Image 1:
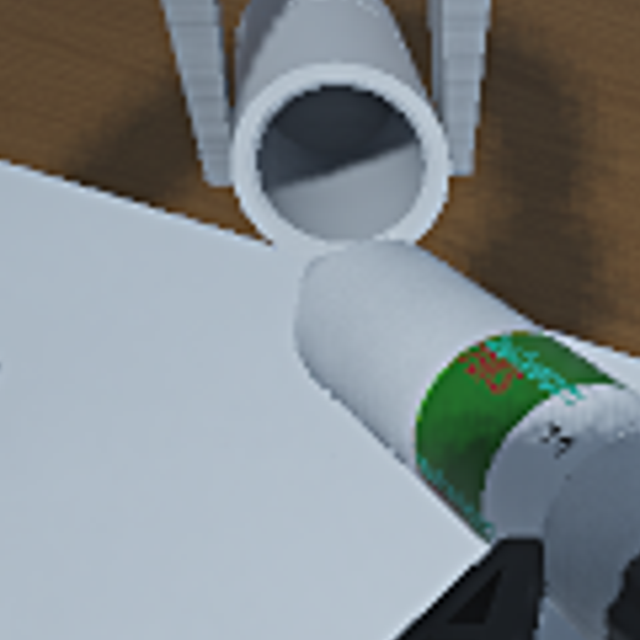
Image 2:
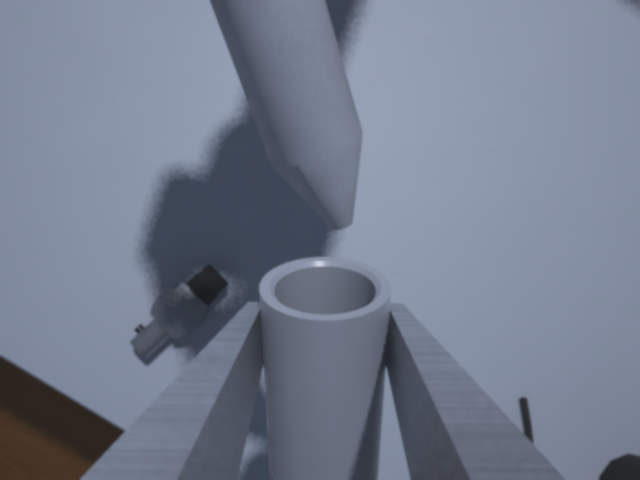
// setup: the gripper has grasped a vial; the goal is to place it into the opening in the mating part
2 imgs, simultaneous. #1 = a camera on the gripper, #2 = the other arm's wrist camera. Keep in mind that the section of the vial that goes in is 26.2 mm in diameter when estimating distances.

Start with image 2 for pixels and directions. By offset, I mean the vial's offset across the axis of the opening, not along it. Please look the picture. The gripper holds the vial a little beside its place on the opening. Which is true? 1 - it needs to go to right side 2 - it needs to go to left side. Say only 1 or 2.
2

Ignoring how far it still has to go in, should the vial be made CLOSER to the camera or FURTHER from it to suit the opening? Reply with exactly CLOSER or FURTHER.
CLOSER

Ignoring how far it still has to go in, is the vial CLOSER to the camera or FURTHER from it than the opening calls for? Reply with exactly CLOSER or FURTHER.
FURTHER

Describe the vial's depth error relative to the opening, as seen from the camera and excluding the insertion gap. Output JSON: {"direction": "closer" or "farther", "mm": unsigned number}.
{"direction": "farther", "mm": 15.0}

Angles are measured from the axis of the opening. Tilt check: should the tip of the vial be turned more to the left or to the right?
left

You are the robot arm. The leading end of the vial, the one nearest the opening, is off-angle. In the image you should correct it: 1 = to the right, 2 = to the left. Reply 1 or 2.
2
